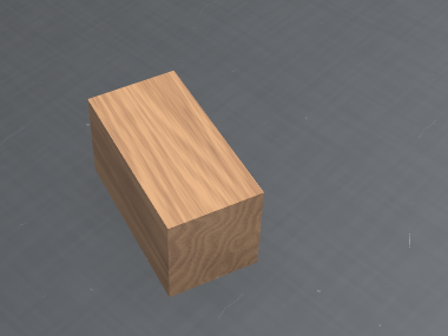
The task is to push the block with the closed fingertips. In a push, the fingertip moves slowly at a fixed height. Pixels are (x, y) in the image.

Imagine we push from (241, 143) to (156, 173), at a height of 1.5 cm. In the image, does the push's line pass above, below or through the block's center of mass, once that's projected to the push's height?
Above it

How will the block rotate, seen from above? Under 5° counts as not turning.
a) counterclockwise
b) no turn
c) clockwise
a
